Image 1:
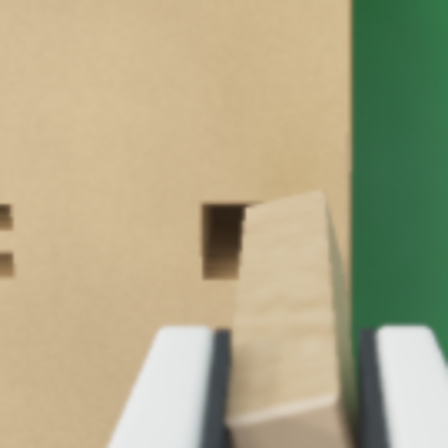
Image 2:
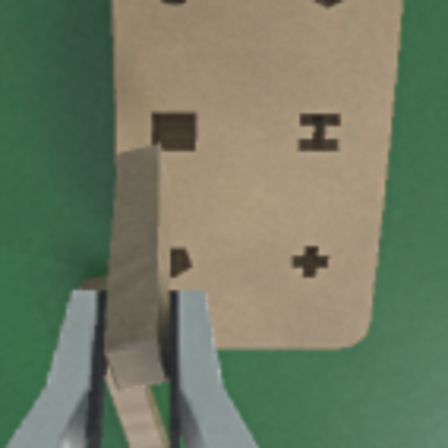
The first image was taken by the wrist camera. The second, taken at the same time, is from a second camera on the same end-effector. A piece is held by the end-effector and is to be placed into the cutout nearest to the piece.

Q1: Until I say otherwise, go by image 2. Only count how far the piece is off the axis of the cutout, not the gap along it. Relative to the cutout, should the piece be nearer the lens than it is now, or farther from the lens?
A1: Nearer

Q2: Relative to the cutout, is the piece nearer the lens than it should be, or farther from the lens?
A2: Farther

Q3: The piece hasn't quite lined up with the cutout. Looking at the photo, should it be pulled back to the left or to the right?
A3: It should be pulled back to the right.

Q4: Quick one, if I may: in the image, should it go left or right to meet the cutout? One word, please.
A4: right

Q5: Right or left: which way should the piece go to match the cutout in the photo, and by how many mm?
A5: Right, 5.8 mm

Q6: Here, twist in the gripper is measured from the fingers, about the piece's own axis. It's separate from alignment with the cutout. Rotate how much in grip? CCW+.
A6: -14°

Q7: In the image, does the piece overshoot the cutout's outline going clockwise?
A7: No.

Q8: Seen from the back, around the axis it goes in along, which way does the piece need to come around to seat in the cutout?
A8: Clockwise
